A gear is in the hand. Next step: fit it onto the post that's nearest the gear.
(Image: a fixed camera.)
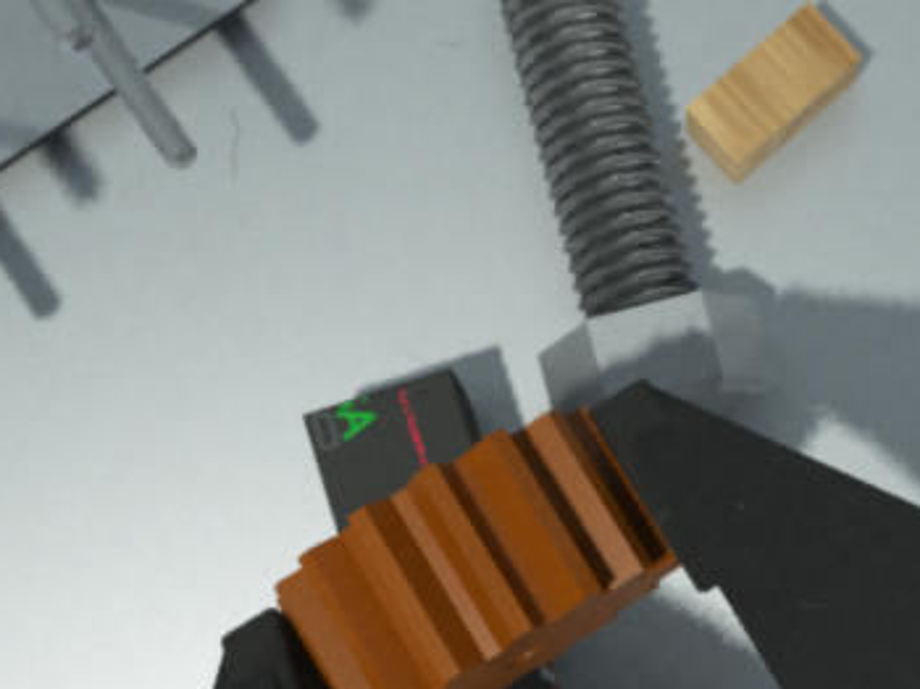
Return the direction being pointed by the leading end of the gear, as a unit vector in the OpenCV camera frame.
[-0.52, -0.84, 0.16]
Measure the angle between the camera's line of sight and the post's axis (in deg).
64.1°
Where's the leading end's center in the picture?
(434, 505)
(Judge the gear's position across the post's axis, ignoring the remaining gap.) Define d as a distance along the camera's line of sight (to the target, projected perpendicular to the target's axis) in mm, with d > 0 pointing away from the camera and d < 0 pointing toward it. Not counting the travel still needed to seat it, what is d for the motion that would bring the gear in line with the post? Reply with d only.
-12
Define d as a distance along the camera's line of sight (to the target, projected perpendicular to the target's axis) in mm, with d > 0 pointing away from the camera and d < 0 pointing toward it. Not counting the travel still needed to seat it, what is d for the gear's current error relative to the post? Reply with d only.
12
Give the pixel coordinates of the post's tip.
(83, 43)
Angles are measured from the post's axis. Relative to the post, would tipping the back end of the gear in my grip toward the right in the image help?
Yes
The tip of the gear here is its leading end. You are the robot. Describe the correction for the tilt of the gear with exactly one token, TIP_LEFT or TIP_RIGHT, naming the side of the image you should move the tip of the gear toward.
TIP_LEFT
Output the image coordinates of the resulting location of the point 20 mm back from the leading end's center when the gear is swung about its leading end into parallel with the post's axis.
(527, 640)
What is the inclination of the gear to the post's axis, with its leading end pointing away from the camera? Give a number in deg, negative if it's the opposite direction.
0.8
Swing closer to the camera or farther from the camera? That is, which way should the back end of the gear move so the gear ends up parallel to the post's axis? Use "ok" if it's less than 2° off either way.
ok
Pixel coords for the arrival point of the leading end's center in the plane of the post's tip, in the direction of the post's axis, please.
(129, 65)
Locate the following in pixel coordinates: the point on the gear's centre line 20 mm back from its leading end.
(518, 646)
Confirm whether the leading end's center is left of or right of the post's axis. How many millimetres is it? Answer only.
Right, 3 mm
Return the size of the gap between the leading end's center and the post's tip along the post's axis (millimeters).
69 mm
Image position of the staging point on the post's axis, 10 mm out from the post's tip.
(127, 108)
